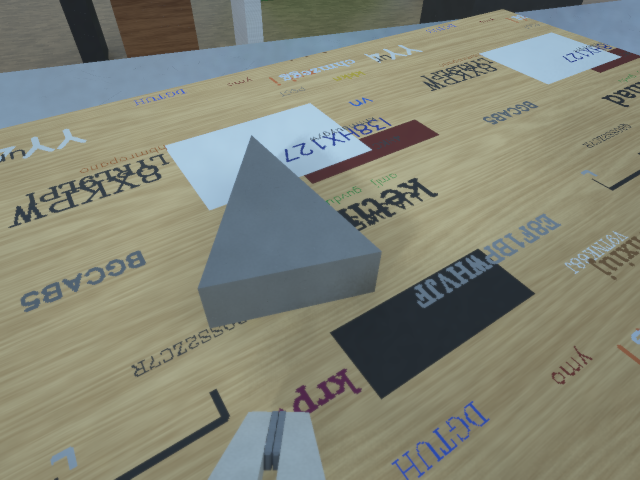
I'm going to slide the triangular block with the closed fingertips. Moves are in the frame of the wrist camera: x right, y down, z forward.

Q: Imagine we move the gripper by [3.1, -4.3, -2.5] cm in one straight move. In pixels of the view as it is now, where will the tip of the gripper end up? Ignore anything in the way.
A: [401, 277]

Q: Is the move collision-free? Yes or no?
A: Yes
